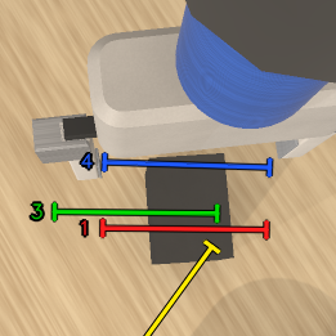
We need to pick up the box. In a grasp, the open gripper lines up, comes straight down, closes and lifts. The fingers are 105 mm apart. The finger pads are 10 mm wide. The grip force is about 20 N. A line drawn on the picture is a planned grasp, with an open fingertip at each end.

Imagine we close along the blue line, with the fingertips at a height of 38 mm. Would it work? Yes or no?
Yes
